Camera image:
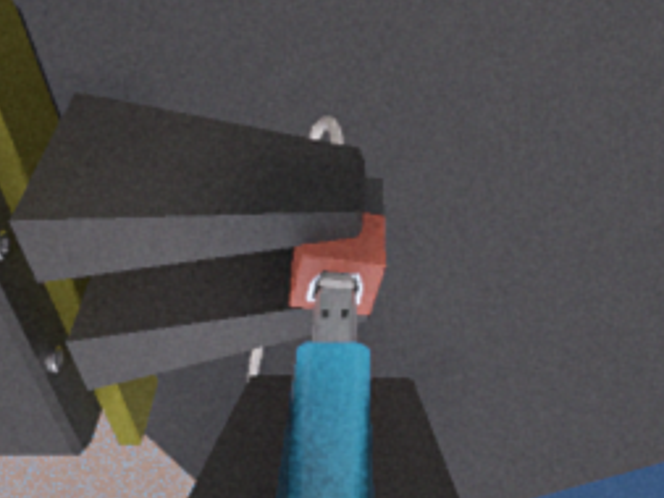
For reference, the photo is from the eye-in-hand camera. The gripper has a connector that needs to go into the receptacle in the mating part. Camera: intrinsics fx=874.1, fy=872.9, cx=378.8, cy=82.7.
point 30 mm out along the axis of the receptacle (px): (332,433)
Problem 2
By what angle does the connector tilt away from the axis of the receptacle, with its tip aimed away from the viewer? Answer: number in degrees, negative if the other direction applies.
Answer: -6
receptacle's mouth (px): (336,287)
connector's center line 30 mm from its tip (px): (329,456)
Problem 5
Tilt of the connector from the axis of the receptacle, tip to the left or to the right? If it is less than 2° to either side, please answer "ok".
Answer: ok
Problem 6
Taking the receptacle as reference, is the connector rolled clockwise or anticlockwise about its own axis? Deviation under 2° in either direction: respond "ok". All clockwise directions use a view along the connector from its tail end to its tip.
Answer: anticlockwise
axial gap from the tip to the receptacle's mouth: 2.4 mm
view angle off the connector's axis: 57°
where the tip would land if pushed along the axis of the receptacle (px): (336,287)
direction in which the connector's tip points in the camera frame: [0.00, -0.69, 0.72]
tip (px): (336,297)
